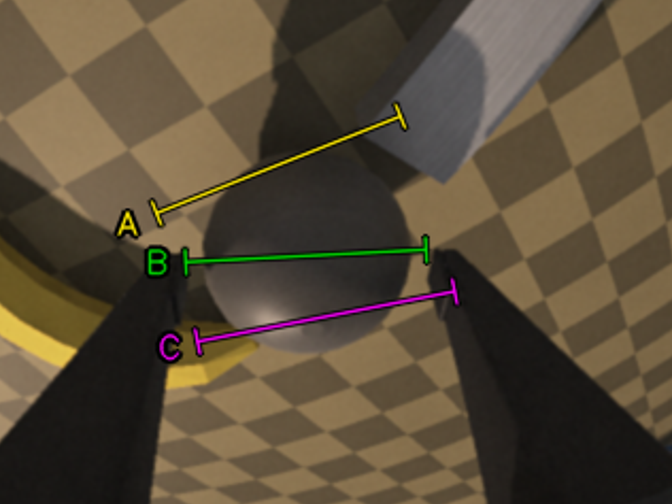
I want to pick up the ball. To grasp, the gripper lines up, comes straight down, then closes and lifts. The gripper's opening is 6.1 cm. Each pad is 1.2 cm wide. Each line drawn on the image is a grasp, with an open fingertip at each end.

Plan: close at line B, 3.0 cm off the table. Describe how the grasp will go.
It's held firmly, and lifts cleanly.
